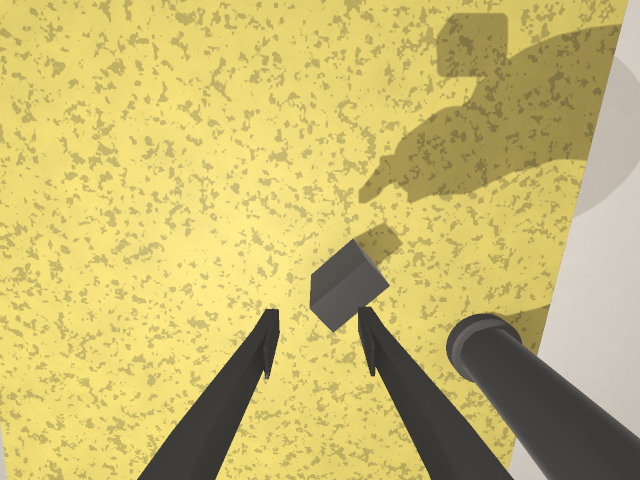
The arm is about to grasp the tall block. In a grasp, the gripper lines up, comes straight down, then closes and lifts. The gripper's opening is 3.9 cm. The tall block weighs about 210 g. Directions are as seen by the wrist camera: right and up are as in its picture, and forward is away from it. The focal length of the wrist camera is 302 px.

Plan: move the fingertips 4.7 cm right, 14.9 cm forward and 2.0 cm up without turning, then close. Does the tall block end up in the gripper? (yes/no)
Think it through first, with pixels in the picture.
Open fingertips: (347, 260) and (386, 259)
Their height above the table: 7.3 cm
Way in: a finger hits the tall block at (348, 274).
Answer: no
